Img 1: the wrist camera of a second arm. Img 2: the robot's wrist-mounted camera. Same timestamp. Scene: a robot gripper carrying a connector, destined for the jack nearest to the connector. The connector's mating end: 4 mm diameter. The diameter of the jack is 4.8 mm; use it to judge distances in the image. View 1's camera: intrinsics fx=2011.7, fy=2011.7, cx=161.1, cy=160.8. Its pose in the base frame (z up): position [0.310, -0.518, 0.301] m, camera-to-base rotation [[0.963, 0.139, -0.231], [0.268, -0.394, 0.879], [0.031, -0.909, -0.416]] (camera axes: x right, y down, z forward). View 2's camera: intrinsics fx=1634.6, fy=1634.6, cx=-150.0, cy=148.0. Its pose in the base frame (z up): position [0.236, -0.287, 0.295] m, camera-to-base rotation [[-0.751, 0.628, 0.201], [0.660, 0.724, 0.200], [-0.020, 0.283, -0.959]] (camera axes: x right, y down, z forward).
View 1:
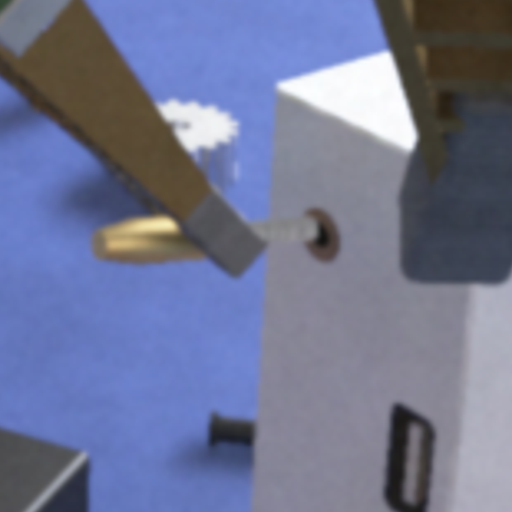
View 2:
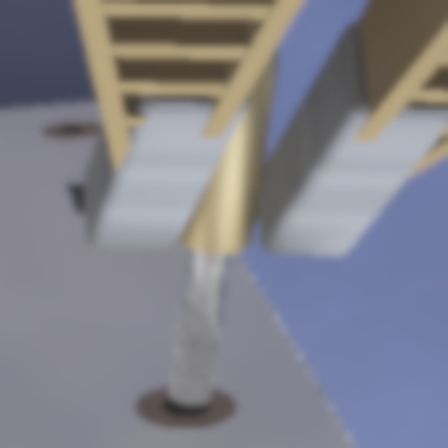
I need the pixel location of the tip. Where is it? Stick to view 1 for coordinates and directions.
(313, 228)

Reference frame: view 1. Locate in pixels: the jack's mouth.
(320, 235)

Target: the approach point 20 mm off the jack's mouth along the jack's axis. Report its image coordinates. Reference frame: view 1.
(230, 266)

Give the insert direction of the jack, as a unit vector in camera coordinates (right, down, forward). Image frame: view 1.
[0.78, -0.24, 0.58]

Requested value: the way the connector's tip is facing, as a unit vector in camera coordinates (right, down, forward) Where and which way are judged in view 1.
[0.83, -0.05, 0.55]

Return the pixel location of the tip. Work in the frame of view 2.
(189, 398)

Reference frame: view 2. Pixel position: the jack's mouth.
(185, 406)

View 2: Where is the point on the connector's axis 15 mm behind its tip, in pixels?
(207, 262)

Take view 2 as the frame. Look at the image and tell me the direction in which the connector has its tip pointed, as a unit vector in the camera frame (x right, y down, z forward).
[-0.02, 0.90, 0.43]

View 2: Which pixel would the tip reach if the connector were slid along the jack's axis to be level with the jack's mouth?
(190, 414)

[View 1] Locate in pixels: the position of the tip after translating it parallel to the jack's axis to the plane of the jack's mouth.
(320, 225)

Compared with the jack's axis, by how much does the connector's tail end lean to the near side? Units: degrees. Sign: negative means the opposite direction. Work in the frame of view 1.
-1

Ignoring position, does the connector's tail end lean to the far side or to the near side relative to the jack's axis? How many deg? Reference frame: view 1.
Far side, 1°

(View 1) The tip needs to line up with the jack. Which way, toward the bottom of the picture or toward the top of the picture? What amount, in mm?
Down, 1.5 mm

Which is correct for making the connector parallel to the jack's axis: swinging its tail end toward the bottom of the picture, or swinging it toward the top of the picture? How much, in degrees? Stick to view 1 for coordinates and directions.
Down, 12°

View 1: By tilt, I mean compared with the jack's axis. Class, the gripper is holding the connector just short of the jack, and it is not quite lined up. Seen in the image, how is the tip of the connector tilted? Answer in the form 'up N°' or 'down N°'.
down 12°
